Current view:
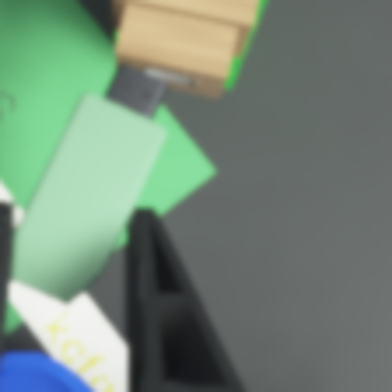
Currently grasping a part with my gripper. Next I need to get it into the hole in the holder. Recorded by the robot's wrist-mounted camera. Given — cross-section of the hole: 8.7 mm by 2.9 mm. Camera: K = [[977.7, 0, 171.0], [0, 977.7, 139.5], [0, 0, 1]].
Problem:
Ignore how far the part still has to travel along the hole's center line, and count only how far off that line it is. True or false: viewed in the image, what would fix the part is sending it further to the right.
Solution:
True

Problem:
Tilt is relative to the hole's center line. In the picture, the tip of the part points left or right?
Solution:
right

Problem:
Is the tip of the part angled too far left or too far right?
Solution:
Too far right

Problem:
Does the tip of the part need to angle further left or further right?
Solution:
Further left
